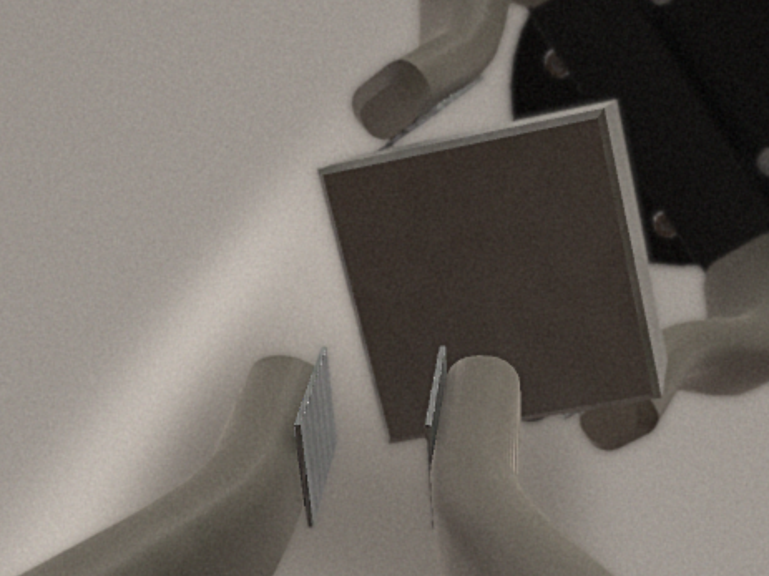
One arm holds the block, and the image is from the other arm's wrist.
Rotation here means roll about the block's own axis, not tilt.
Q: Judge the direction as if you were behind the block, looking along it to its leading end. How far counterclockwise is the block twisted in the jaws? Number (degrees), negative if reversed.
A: 23

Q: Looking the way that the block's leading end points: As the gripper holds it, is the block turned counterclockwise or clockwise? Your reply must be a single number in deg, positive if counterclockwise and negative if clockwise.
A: 23
